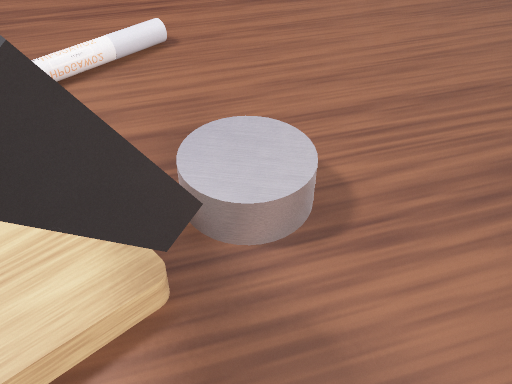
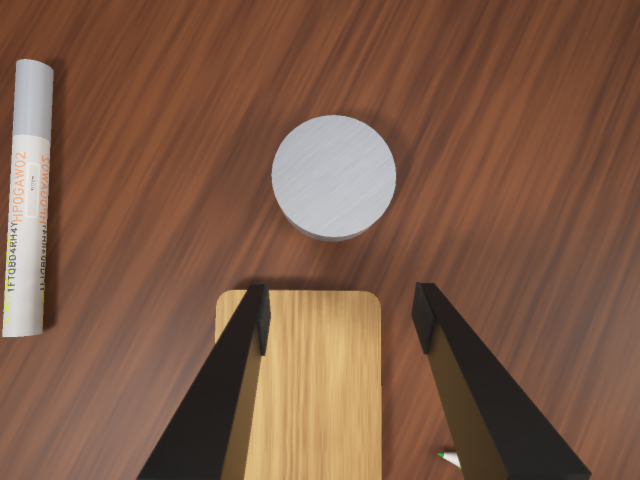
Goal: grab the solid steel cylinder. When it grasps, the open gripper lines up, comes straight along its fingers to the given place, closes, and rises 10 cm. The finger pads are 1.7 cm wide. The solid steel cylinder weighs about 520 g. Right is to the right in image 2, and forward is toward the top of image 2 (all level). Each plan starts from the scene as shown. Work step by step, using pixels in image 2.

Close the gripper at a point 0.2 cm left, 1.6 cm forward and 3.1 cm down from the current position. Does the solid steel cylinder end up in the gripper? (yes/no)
Open fingertips: (274, 262) and (393, 262)
Their height above the table: 1.8 cm
Way in: clear.
Between the pads: nothing. They close 0.9 cm short of it.
Answer: no

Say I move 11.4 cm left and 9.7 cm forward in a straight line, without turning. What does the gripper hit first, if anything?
Path of the gripper's tip: (341, 299) to (73, 68)
Height above the table: 4.9 cm to 4.9 cm
Nothing is in the way.
Answer: Nothing
